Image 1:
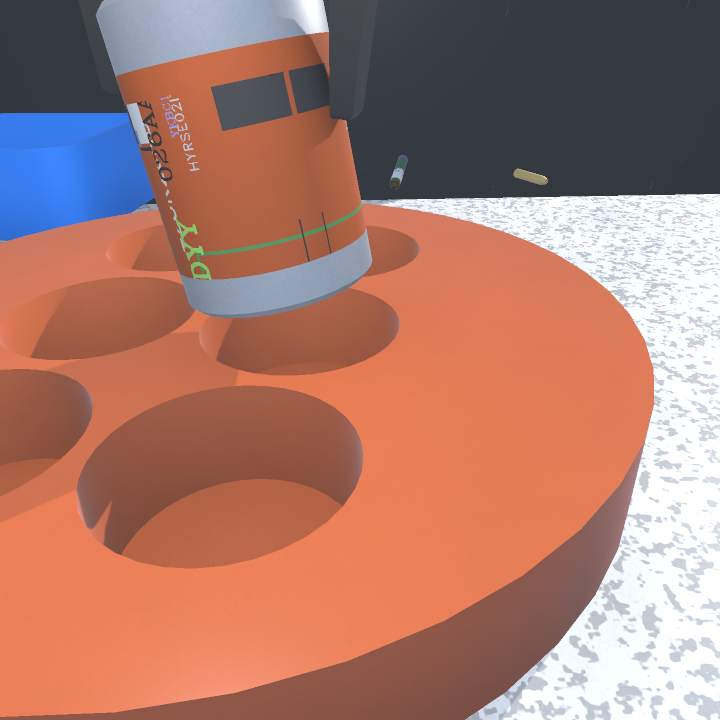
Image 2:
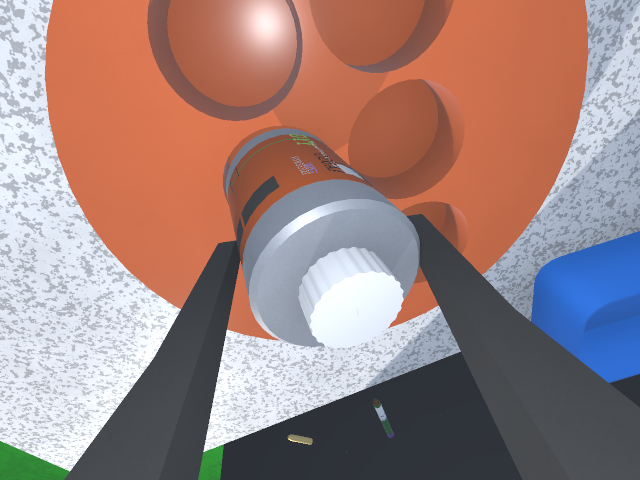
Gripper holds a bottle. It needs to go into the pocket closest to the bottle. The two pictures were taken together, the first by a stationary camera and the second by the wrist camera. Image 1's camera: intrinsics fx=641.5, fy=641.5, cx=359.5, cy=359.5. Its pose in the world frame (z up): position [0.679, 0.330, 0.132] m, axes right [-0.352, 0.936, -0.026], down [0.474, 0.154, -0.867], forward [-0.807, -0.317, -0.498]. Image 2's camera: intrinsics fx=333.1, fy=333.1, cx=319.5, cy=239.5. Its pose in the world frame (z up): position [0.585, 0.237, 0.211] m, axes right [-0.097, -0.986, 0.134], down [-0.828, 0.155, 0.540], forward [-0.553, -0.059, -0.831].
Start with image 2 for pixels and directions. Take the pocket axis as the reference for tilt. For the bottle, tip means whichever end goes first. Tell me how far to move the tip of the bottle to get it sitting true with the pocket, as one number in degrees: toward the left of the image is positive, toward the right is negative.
-10°

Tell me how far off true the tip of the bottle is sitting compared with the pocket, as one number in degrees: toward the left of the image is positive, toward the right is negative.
10°

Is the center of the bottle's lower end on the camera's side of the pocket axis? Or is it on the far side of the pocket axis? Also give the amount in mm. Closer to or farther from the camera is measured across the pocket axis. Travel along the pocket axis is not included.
Camera's side, 8 mm

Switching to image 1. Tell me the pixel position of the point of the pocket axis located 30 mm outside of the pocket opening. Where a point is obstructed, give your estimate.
[293, 237]

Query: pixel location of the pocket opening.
[300, 324]

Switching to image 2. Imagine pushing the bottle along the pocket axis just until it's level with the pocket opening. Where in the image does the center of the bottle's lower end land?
[282, 172]

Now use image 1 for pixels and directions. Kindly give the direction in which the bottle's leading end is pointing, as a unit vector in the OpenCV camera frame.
[0.19, 0.89, 0.42]

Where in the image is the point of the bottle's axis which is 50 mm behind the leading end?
[239, 113]

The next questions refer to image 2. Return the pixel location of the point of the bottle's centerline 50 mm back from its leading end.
[313, 235]

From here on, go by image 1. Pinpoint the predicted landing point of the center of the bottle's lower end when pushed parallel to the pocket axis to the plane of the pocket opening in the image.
[287, 334]

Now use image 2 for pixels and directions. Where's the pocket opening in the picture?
[283, 185]

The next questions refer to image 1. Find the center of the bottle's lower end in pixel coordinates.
[282, 283]

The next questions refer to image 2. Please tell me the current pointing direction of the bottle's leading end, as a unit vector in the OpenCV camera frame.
[-0.31, -0.52, 0.80]

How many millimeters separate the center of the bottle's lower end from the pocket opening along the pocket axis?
18 mm

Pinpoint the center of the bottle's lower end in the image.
[284, 185]

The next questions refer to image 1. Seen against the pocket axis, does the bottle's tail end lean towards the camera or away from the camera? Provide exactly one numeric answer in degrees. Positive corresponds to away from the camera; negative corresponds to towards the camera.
6

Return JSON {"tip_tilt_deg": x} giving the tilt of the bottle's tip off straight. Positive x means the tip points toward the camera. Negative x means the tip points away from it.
{"tip_tilt_deg": 6}
